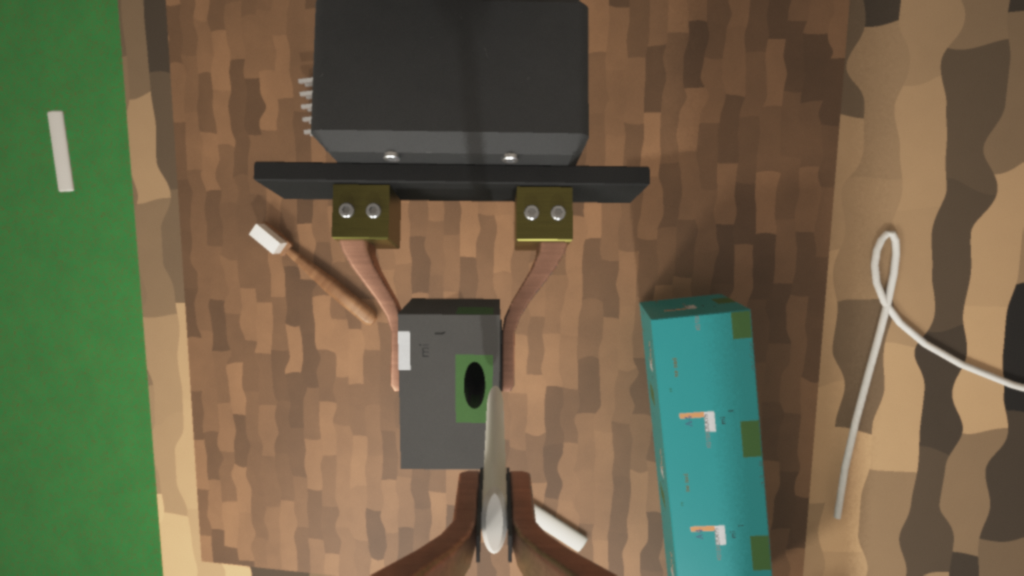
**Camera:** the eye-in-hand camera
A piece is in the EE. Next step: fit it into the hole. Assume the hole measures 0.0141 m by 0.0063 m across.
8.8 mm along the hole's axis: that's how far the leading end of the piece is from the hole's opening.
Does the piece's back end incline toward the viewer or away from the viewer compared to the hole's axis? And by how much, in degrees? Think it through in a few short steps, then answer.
Leading end at [495, 406]
50 mm back along its center line: [494, 501]
If it were straight, that would be at [494, 505]
The difference has a component of 3.6 px toward the viewer
At about 5.09 px/mm, that's 3.6 / 5.09 = 0.7 mm
Its back end leans asin(0.7 / 50) = 1° that way, so its leading end points away from the viewer
Answer: 1° toward

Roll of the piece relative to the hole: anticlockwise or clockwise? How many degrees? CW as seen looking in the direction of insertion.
0°

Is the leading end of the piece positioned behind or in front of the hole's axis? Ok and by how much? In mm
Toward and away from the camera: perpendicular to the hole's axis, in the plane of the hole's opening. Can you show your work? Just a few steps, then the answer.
Leading end at [495, 406], hole at [474, 385]
Gap along the axis ≈ 8.8 mm
Pushed straight in, it lands at [495, 395]
Its miss has a component of 8.9 px away from the viewer
Scale that way ≈ 3.33 px/mm
Offset = 8.9 / 3.33 = 2.7 mm
Answer: 2.7 mm behind

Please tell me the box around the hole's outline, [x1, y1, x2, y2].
[463, 362, 485, 408]

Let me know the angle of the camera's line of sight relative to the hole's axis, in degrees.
19

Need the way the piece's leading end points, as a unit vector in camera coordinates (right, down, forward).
[-0.02, -0.14, 0.99]
